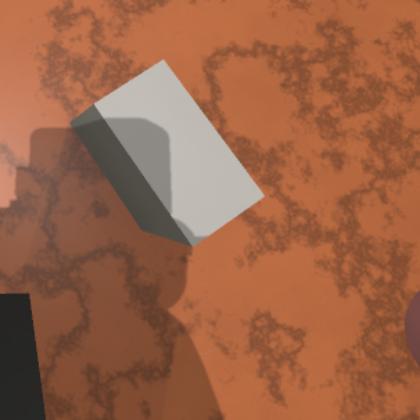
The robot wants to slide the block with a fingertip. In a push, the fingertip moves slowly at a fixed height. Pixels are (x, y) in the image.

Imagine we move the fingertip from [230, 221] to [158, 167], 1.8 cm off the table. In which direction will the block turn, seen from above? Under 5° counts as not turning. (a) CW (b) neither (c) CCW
b
